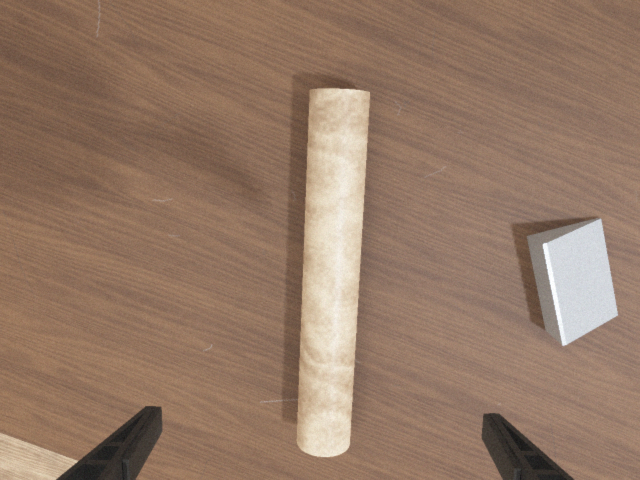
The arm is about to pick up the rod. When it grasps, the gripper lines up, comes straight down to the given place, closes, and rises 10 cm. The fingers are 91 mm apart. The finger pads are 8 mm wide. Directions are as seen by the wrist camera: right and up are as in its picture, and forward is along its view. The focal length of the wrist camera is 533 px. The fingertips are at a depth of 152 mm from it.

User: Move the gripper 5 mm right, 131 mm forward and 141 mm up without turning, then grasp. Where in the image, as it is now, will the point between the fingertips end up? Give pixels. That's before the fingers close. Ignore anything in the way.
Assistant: (330, 72)

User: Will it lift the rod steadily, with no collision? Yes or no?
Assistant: No
